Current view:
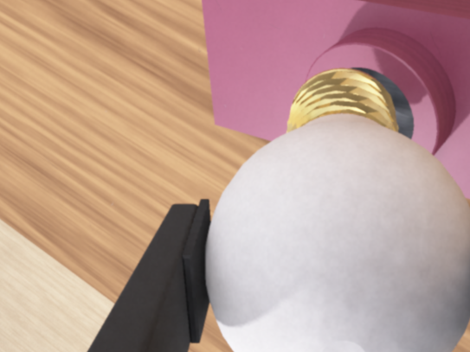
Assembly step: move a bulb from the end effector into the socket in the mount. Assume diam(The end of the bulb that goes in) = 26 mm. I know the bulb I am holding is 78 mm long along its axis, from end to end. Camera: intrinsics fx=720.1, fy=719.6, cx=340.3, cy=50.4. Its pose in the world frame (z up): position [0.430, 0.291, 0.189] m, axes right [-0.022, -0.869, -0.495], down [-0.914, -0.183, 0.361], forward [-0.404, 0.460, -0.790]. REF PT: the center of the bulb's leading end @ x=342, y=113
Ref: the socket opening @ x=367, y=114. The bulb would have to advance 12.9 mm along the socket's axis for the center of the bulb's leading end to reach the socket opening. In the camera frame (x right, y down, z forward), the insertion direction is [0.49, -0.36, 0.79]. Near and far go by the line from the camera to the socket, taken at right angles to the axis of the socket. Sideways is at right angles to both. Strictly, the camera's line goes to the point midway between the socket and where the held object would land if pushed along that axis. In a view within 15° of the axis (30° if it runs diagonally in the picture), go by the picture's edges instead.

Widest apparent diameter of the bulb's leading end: 96 px
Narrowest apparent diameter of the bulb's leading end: 86 px
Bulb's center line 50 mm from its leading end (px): x=342, y=238
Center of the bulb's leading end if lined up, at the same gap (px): x=343, y=136
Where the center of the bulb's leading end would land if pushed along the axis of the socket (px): x=366, y=92
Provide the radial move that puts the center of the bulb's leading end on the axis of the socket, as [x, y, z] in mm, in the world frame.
[-6.3, -0.2, 0.0]
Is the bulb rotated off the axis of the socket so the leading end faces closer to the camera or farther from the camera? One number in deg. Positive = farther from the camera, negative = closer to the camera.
23
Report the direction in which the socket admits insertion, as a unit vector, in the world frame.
[0.00, 0.00, -1.00]
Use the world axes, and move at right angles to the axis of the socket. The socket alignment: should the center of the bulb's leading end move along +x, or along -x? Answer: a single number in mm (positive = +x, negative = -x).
-6.3
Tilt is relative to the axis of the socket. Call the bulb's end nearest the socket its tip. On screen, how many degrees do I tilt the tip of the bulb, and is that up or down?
20°, down
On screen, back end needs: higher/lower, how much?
Higher, 20°
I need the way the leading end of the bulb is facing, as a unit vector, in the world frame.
[-0.04, 0.50, -0.87]
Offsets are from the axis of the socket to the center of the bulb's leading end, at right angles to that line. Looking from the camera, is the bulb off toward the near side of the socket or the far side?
Near side
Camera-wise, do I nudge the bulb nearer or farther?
farther
